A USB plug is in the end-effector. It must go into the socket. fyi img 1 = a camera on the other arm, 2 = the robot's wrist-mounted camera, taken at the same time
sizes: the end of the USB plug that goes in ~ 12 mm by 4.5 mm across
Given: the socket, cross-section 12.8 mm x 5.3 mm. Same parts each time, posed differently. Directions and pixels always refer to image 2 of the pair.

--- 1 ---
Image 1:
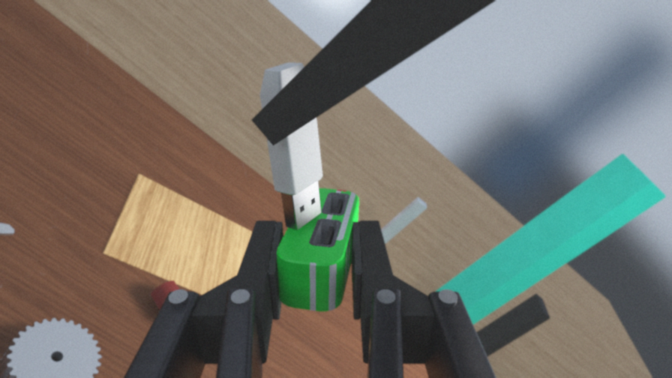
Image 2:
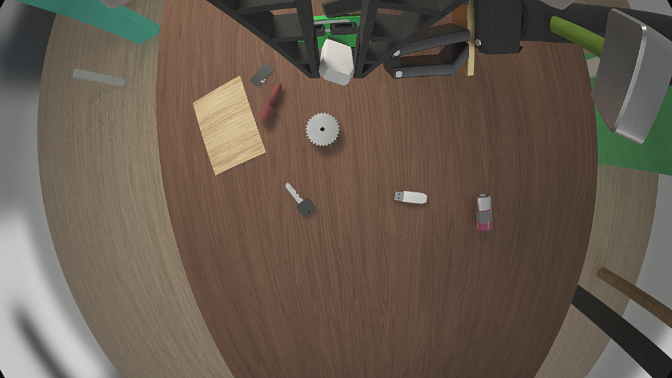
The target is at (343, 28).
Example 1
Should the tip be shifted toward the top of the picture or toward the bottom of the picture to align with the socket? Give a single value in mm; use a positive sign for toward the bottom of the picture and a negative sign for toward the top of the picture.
-7.9
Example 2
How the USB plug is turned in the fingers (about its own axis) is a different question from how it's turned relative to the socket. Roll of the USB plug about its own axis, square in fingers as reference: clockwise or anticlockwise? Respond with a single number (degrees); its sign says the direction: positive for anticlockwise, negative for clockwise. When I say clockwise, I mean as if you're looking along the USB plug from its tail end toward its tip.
-21
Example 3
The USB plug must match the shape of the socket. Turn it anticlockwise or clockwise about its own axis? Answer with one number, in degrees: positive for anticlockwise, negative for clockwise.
+25
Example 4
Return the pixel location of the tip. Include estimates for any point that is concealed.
(336, 41)
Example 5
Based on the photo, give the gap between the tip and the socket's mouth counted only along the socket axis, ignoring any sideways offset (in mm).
0.6

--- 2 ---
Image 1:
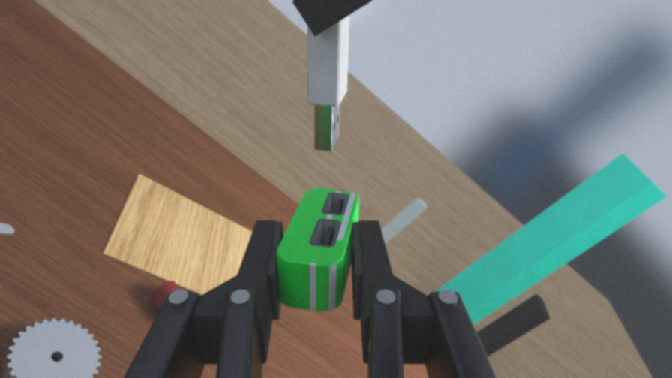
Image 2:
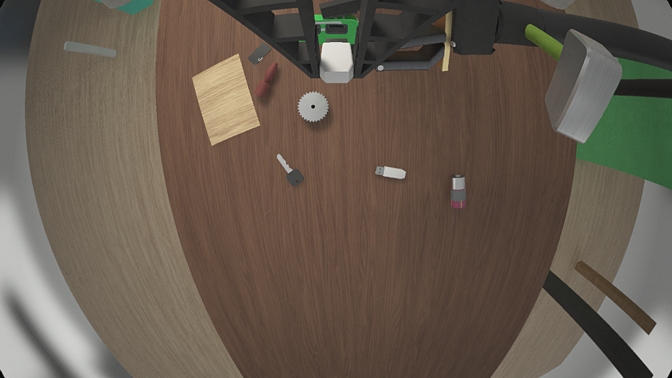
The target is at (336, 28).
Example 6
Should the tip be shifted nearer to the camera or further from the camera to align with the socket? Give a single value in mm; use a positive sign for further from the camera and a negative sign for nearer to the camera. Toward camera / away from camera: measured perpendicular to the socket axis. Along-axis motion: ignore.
0.0
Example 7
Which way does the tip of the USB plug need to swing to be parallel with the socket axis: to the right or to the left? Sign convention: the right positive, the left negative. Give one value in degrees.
0
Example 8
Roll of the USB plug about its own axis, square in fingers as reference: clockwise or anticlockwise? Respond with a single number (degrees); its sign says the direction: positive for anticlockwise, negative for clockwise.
0
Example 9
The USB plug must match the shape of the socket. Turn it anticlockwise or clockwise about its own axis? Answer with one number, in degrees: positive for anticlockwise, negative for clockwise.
0
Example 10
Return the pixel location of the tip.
(336, 41)
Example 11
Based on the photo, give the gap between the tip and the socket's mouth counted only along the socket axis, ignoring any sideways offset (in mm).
28.0

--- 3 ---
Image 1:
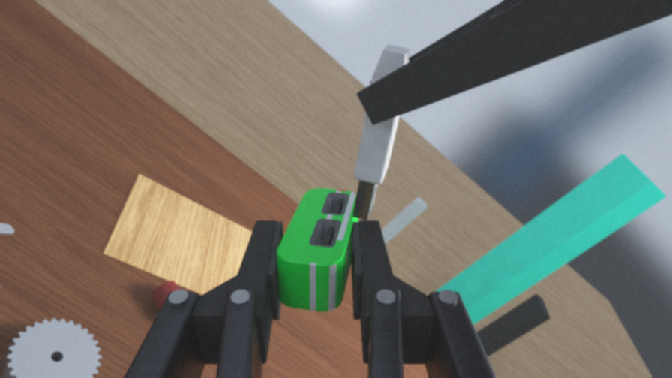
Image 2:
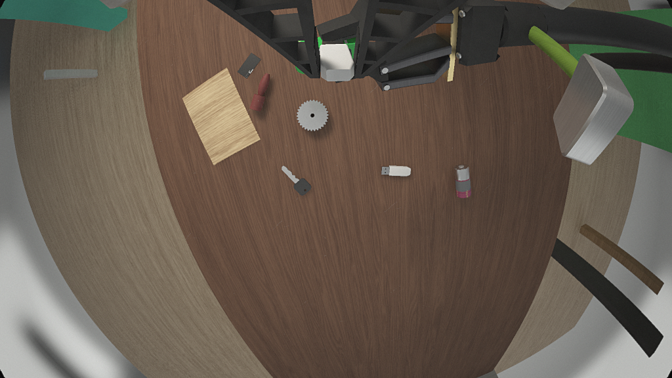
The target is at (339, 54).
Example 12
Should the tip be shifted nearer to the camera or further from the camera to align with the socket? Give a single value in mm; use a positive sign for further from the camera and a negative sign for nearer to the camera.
+10.7
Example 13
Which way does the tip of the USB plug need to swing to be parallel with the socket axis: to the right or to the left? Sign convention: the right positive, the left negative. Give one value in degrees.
0
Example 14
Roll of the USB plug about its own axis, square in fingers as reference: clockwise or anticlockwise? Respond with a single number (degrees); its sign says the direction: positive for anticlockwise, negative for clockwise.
0
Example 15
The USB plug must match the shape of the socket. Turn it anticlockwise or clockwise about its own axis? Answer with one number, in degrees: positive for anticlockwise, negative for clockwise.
+4
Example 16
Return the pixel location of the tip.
(332, 44)
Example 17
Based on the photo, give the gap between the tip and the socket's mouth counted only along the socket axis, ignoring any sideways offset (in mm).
6.5

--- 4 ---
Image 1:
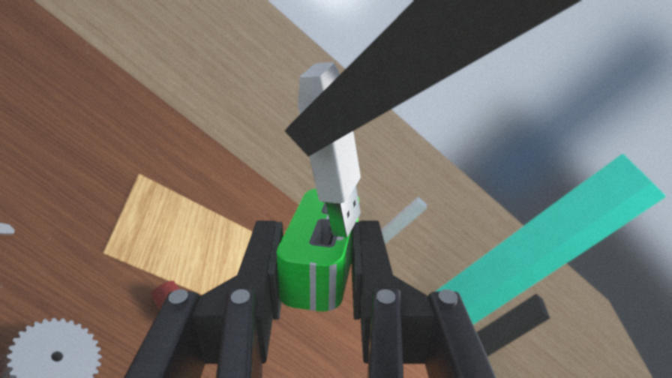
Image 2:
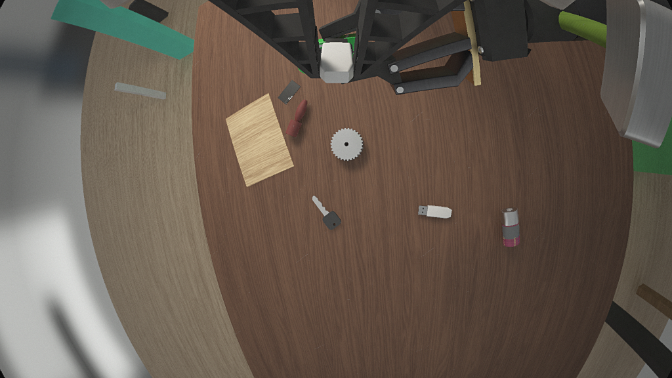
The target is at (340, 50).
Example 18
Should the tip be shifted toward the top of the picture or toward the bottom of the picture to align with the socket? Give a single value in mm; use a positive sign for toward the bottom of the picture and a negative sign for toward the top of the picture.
+5.8
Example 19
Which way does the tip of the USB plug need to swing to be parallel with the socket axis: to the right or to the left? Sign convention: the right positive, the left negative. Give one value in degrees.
+7
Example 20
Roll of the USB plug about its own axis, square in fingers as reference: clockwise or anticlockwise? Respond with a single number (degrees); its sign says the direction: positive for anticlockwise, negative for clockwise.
0
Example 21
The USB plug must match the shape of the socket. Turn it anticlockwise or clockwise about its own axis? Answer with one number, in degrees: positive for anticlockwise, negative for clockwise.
+12
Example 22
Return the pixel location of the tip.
(336, 41)
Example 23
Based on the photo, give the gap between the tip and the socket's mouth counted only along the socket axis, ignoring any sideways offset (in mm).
3.1

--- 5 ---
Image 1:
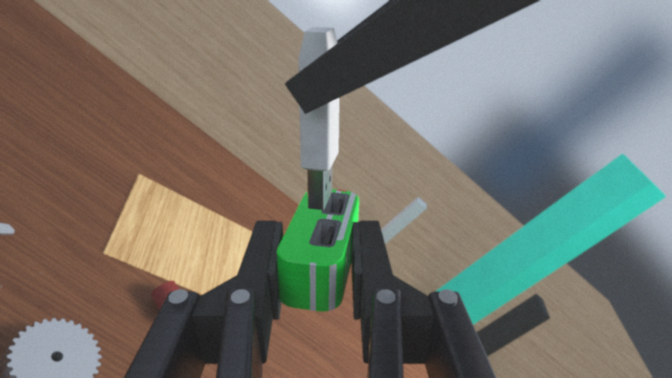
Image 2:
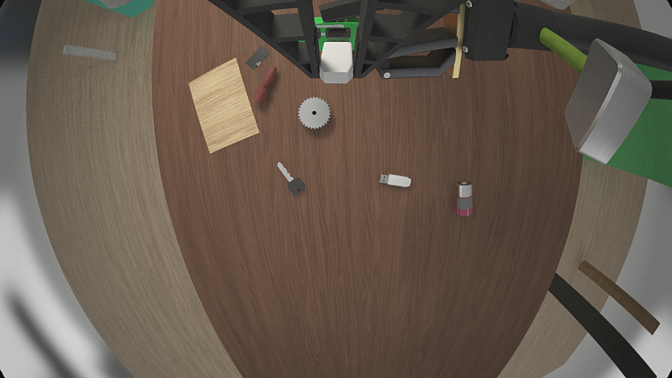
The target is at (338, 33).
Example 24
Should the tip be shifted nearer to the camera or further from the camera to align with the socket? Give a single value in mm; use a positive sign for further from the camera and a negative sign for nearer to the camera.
-1.7
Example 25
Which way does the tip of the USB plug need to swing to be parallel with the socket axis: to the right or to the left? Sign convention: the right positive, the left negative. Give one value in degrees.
-2
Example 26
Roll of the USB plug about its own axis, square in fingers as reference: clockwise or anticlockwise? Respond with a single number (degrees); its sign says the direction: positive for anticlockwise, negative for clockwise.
0
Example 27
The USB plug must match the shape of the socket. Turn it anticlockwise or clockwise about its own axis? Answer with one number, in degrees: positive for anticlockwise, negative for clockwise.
+1
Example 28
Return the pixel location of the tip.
(338, 40)
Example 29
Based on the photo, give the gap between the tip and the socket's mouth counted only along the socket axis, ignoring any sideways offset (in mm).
10.4
